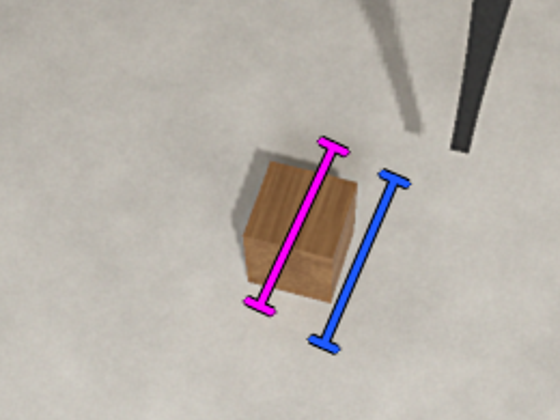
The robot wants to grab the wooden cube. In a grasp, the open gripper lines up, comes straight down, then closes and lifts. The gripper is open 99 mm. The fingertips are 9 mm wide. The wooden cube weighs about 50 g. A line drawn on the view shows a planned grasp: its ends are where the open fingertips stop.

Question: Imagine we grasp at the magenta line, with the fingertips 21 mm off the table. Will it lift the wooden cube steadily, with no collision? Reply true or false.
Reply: true
